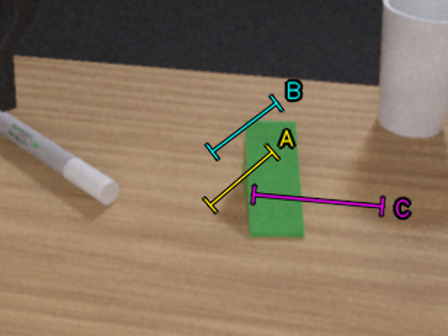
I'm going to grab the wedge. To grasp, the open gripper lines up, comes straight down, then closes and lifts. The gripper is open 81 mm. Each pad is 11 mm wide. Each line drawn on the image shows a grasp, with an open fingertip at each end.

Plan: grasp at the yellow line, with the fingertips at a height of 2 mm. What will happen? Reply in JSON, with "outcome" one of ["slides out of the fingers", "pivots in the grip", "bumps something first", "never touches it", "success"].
{"outcome": "slides out of the fingers"}
